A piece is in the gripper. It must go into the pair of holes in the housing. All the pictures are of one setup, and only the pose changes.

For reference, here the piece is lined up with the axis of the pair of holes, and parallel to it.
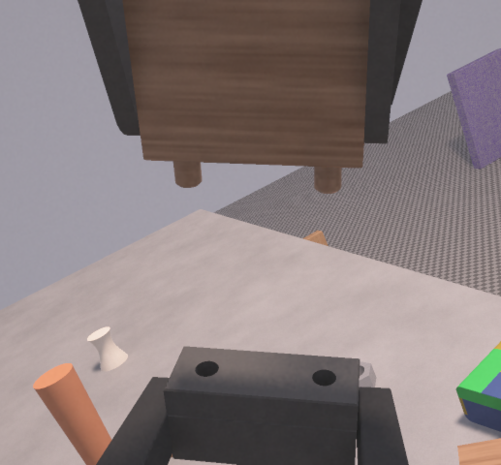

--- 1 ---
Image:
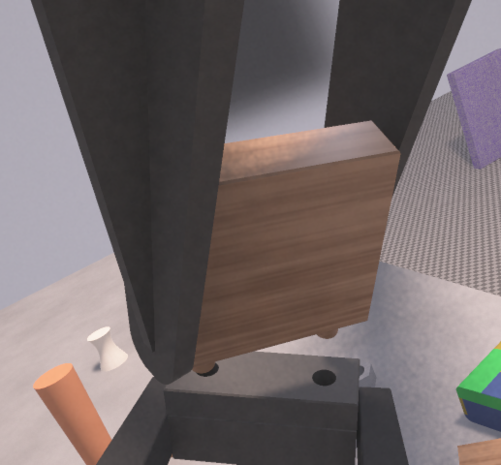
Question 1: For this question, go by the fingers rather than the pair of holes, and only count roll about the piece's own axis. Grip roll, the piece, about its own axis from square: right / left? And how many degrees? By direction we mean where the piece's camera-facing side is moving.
left, 23°

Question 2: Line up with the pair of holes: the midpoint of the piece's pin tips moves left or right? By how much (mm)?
left, 0.5 mm

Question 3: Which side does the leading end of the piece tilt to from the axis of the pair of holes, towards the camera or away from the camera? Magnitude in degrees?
away, 14°

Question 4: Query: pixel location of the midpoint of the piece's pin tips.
(266, 347)

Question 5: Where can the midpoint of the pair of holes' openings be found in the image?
(264, 373)

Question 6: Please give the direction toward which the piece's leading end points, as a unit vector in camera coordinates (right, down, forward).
[-0.05, 0.75, 0.65]

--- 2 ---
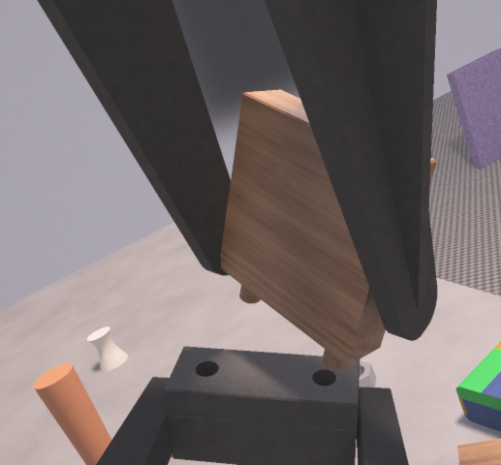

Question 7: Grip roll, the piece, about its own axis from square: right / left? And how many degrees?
left, 5°

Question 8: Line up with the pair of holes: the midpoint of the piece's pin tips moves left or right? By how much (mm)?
left, 6.3 mm

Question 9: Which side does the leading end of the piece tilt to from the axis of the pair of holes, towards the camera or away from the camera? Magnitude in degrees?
away, 1°

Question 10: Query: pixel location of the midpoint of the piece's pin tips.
(289, 329)

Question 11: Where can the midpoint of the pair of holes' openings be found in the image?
(264, 373)

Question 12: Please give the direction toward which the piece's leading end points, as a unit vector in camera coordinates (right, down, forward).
[-0.18, 0.87, 0.46]

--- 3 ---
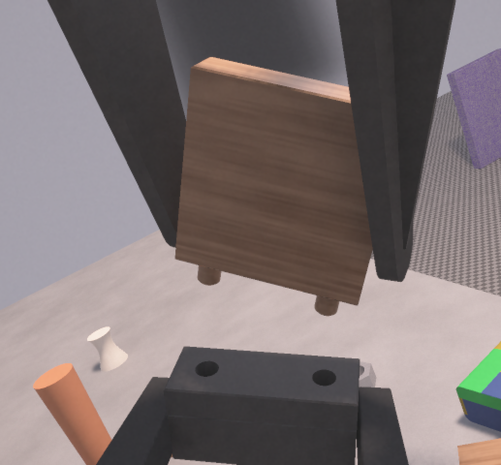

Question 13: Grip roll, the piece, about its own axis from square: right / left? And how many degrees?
right, 12°

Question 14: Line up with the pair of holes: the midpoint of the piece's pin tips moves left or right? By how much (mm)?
left, 1.1 mm

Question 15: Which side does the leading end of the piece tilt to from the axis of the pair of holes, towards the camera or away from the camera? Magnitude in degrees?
away, 1°

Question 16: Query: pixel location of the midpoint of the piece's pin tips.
(266, 295)

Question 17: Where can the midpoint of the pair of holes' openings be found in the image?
(264, 373)

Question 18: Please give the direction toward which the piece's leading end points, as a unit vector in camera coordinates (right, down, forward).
[-0.17, 0.87, 0.46]

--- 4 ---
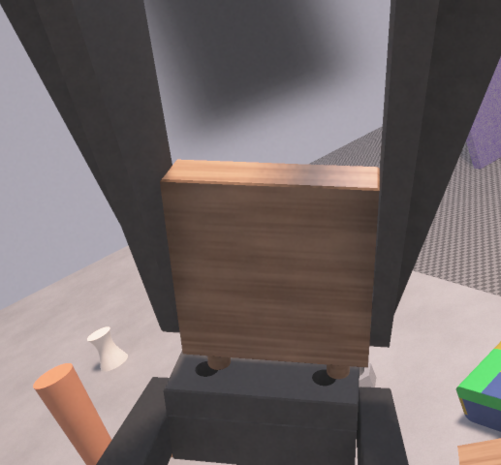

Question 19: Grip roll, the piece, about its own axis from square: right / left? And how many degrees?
0°

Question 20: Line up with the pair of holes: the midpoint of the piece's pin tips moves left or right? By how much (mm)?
left, 3.3 mm

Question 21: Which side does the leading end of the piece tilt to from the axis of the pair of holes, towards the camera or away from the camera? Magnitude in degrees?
away, 2°

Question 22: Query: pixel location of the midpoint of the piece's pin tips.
(278, 368)

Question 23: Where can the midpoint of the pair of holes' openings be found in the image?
(264, 373)

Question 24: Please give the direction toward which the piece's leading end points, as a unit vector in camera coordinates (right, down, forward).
[0.01, 0.87, 0.49]

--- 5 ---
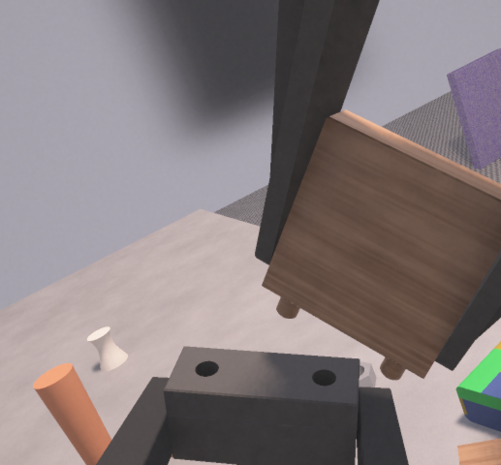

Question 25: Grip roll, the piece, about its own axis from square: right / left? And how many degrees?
right, 1°

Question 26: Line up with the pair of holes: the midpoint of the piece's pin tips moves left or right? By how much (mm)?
left, 18.0 mm

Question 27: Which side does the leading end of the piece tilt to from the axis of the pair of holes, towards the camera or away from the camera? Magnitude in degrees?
away, 1°

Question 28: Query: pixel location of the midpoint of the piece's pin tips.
(336, 342)

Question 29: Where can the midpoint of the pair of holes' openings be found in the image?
(264, 373)

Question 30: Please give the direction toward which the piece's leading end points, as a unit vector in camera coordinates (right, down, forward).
[-0.33, 0.83, 0.45]

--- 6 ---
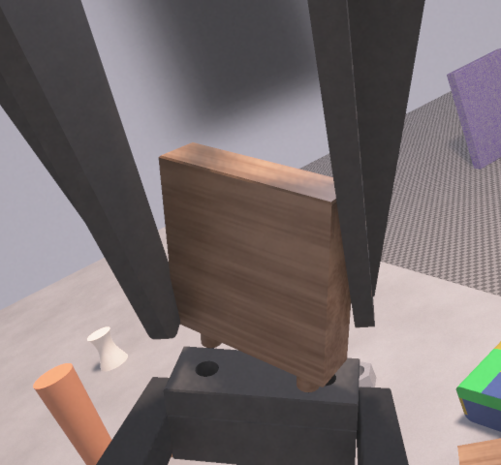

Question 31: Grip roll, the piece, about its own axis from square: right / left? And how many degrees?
left, 27°

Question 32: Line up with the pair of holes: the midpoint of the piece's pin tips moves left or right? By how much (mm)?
right, 1.7 mm

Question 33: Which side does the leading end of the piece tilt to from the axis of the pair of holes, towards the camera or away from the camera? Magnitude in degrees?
away, 1°

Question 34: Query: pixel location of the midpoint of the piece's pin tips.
(257, 363)

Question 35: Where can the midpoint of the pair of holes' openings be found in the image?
(264, 373)

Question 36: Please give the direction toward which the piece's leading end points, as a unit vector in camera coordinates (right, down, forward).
[-0.02, 0.88, 0.47]

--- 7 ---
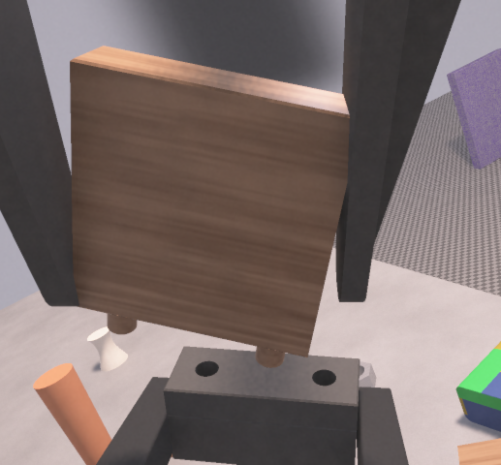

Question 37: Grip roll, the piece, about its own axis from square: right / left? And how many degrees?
left, 9°

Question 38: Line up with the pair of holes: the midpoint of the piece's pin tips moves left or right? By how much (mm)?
right, 14.8 mm

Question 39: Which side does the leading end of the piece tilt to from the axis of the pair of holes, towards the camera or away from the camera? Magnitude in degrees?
away, 3°

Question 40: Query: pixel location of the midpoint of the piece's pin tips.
(195, 343)

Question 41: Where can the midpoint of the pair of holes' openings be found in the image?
(264, 373)

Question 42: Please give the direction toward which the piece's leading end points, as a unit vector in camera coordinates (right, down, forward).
[-0.17, 0.87, 0.47]
